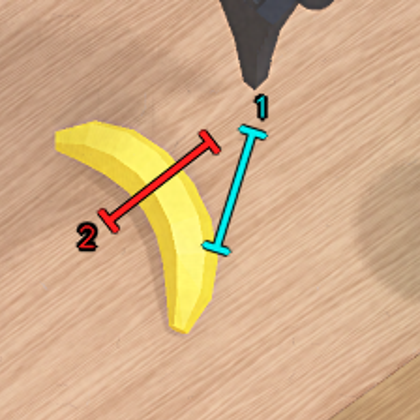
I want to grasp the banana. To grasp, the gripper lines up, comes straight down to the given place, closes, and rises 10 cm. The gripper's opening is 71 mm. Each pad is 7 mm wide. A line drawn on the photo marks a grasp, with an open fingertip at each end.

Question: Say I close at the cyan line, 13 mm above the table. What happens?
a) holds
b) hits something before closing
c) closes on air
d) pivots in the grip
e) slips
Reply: b
